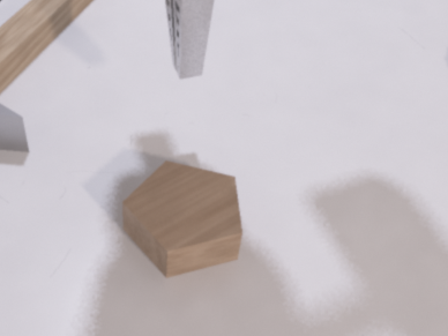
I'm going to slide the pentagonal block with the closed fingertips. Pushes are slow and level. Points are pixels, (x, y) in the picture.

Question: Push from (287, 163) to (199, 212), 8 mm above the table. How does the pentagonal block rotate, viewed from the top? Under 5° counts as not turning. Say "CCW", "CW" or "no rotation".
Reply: no rotation
